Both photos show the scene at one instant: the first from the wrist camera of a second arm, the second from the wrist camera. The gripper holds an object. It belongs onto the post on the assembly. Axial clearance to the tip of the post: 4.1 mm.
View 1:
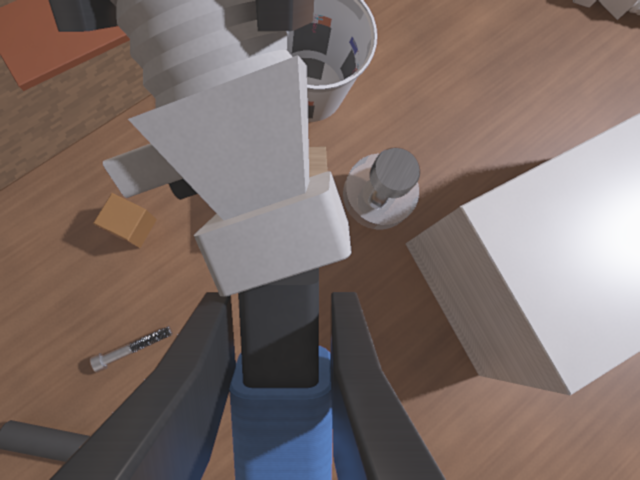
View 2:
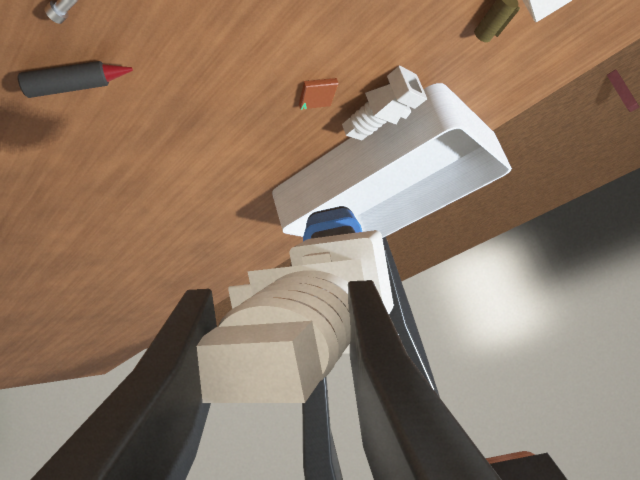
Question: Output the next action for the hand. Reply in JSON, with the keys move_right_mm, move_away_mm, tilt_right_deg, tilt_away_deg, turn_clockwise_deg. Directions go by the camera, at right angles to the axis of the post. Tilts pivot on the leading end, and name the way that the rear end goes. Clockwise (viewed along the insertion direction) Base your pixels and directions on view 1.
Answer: {"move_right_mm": -2.0, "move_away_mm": 3.4, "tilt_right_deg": 19, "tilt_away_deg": -2, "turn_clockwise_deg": -2}

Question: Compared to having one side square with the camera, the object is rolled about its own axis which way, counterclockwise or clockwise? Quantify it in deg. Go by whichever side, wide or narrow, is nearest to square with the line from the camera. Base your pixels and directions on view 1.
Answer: Clockwise, 11°

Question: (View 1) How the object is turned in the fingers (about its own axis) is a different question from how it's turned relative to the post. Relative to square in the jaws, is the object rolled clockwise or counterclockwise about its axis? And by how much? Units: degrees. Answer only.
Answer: Counterclockwise, 8°
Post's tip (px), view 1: (280, 270)
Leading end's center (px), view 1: (290, 256)
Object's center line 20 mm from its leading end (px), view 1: (253, 159)
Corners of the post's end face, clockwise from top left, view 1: (247, 257), (319, 257), (318, 285), (235, 285)
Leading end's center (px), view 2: (348, 274)
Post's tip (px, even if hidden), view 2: (337, 262)
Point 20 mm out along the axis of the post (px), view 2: (340, 277)
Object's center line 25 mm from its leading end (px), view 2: (321, 300)
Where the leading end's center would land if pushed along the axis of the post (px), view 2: (347, 271)
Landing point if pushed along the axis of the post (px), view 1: (290, 276)
